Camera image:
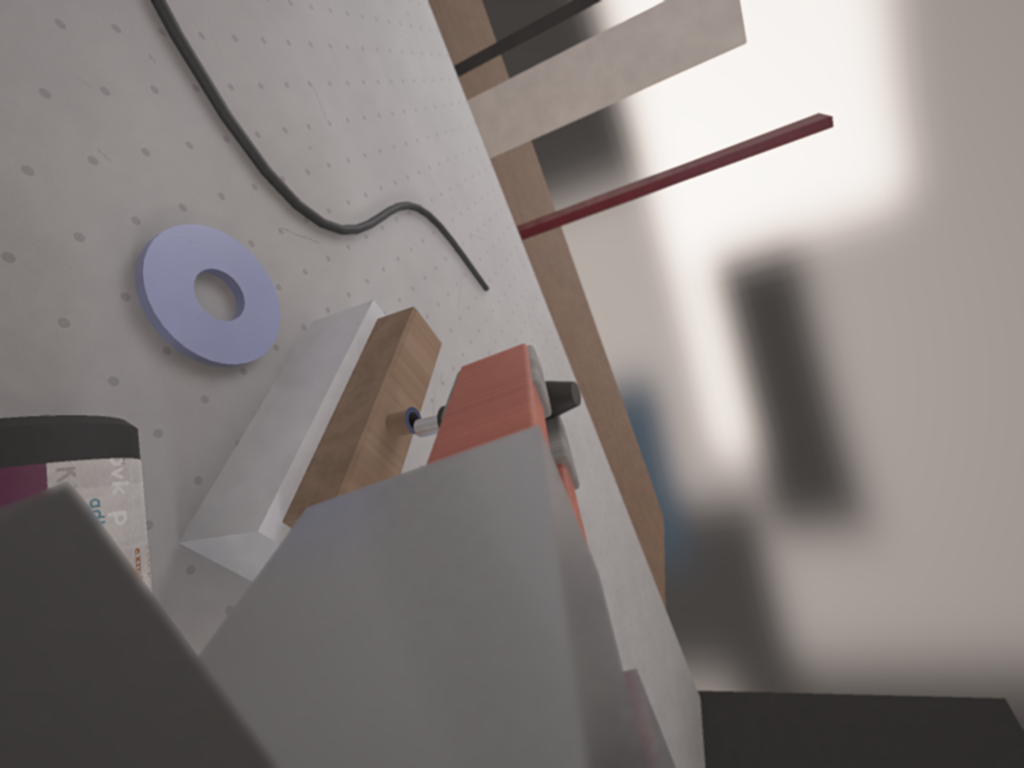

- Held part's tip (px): (417, 428)
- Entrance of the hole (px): (413, 420)
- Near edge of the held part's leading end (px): (413, 429)
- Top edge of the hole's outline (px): (411, 411)
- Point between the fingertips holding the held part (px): (511, 402)
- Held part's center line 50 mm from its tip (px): (569, 395)
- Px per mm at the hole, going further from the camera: 1.8
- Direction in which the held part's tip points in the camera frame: [-0.87, 0.22, 0.44]
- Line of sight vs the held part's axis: 52 deg
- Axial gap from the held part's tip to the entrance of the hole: 6.4 mm
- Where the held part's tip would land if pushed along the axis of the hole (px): (400, 432)
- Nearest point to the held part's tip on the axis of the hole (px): (430, 416)
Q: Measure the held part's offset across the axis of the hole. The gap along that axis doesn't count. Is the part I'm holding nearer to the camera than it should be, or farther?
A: It's nearer than it should be.
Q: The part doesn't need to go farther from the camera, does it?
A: Yes, it does.
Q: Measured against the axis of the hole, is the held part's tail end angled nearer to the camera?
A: Yes
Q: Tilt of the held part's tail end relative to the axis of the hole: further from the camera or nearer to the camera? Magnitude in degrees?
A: Nearer, 3 deg
